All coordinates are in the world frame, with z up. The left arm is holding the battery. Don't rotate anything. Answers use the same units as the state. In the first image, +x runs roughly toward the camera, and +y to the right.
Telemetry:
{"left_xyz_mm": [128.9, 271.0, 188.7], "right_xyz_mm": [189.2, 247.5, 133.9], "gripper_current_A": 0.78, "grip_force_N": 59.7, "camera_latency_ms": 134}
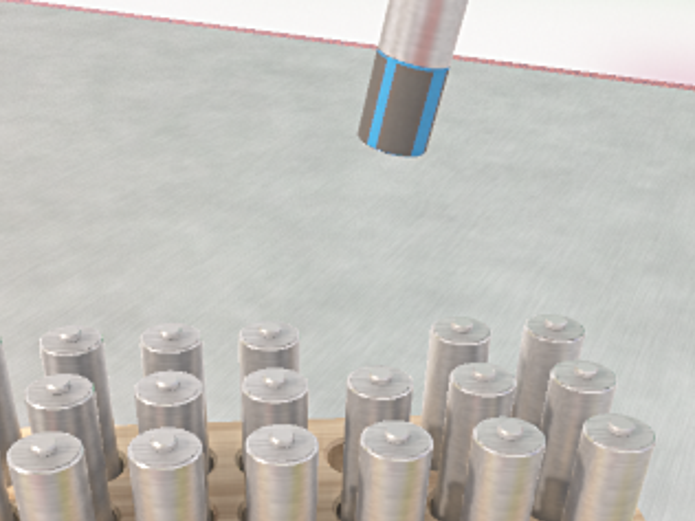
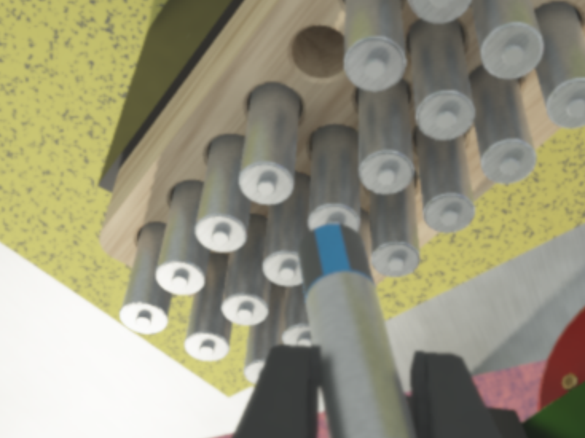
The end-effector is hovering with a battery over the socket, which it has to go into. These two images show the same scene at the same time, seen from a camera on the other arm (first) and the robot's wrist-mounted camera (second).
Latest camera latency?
134 ms
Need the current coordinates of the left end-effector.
[128.9, 271.0, 188.7]
